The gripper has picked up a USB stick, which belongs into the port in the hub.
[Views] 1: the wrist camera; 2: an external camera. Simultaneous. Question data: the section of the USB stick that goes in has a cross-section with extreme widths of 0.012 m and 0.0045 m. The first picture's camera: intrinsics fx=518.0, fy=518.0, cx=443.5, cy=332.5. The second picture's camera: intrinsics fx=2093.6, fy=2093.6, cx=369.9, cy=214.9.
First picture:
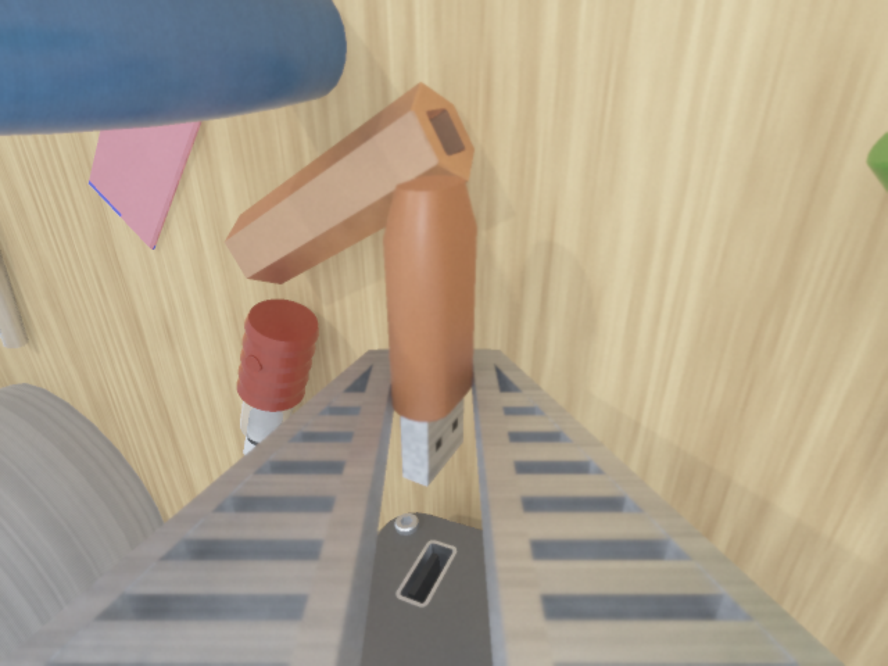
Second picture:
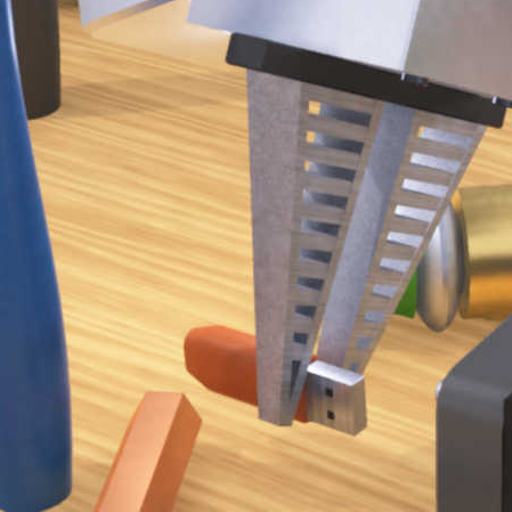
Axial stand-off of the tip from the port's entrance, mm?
27.0 mm

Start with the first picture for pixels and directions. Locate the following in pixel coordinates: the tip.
(434, 459)

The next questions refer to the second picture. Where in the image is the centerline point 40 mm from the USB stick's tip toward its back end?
(204, 354)

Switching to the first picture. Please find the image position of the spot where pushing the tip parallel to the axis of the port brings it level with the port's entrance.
(449, 578)

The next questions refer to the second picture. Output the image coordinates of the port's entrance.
(470, 451)

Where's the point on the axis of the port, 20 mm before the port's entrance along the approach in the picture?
(379, 424)

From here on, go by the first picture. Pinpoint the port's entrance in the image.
(427, 571)

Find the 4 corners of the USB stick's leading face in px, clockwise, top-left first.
(440, 434), (463, 442), (427, 488), (402, 477)

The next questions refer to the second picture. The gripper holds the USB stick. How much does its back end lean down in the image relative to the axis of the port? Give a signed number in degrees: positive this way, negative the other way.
-2

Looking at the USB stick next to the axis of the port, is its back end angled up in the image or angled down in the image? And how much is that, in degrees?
up, 2 degrees

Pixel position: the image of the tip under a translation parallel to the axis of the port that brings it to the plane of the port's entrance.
(481, 441)

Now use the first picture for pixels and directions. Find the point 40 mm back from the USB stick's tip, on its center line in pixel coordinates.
(431, 205)

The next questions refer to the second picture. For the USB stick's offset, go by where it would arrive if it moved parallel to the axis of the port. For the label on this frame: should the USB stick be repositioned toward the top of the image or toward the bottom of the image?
Bottom

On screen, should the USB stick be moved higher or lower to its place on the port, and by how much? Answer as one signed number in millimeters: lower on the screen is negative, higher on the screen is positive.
-2.4 mm

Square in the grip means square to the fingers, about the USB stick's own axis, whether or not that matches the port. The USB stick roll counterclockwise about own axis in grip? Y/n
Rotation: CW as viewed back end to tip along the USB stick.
no

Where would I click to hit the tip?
(360, 406)

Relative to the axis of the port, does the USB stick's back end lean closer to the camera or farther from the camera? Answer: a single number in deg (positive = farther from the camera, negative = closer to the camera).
5

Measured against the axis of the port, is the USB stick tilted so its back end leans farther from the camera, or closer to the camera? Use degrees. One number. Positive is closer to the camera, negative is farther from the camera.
-5

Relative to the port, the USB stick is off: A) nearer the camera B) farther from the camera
B

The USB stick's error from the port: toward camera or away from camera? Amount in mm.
Away from camera, 3.6 mm.
